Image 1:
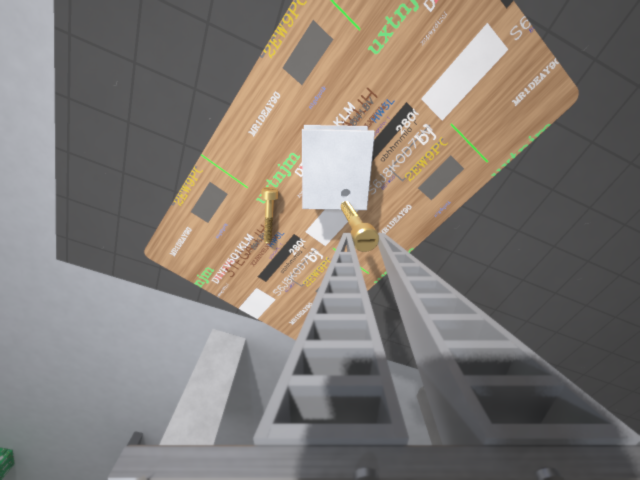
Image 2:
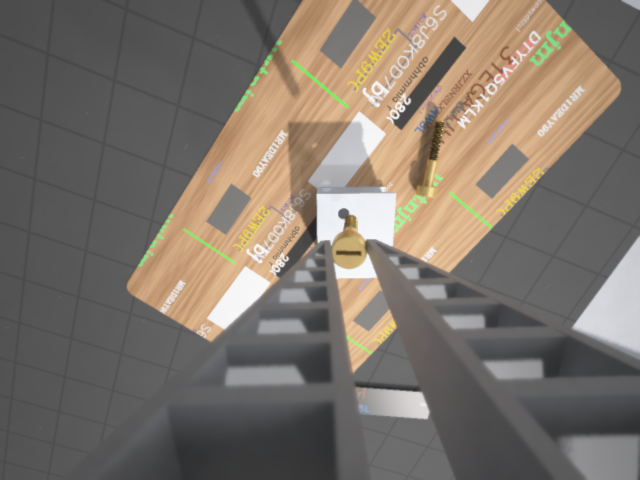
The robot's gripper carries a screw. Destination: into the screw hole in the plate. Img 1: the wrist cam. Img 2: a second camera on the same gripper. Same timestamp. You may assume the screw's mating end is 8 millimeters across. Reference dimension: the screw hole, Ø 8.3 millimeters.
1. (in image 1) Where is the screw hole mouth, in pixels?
(345, 193)
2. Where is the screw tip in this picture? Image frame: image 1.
(345, 205)
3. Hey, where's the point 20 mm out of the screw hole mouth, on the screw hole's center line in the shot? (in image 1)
(348, 202)
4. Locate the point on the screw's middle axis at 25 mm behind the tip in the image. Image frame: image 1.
(353, 219)
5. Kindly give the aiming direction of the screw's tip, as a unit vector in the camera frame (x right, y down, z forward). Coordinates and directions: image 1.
[-0.13, -0.44, 0.89]
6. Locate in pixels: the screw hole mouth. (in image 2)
(343, 213)
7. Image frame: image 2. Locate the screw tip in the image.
(351, 220)
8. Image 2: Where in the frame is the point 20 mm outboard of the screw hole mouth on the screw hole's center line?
(346, 220)
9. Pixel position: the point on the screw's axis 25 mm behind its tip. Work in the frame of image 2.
(350, 232)
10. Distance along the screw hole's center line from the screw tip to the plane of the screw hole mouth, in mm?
25 mm
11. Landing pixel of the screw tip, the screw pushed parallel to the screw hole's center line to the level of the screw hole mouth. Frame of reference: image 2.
(347, 212)
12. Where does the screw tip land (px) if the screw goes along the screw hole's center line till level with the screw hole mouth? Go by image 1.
(342, 194)
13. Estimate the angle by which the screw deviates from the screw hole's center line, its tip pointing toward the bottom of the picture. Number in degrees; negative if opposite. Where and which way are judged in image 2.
0
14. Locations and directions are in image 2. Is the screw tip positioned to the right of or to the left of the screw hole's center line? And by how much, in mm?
2 mm right
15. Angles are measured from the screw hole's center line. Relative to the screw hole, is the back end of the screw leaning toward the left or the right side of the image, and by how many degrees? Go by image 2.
Toward the left side, 7 degrees
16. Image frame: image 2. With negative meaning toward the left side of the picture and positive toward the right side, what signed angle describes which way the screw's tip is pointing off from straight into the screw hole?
+7°
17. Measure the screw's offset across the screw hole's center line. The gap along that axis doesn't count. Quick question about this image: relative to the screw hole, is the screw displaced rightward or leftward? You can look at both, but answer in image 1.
It's displaced leftward.
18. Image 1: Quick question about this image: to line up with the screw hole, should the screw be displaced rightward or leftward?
It should be displaced rightward.
